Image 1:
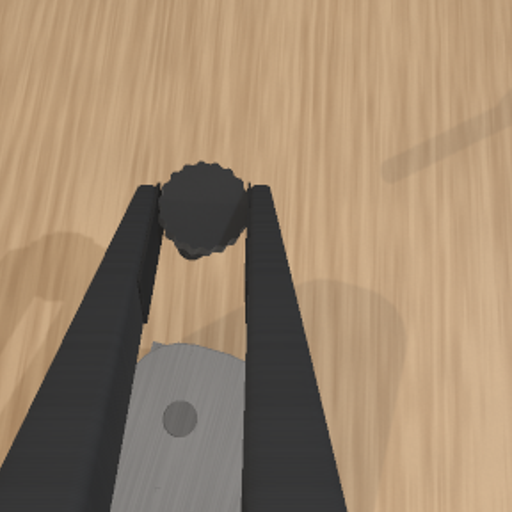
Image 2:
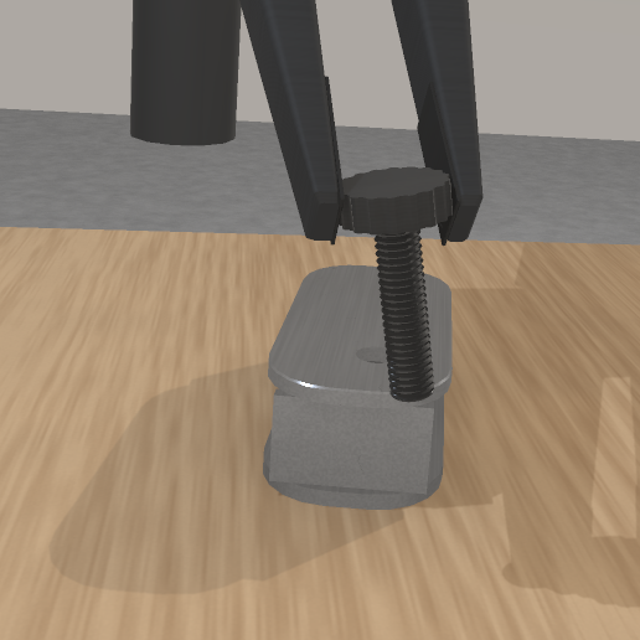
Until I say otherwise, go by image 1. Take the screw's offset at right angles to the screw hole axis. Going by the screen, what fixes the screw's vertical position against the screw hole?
Bring it lower

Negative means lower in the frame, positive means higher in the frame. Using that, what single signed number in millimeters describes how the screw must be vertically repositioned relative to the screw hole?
-42.0 mm

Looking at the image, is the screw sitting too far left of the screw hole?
No

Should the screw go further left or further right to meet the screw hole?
left

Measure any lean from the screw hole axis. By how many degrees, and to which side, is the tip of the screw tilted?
10° to the left

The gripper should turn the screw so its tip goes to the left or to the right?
So the tip goes to the right.

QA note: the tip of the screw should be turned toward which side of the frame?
Right
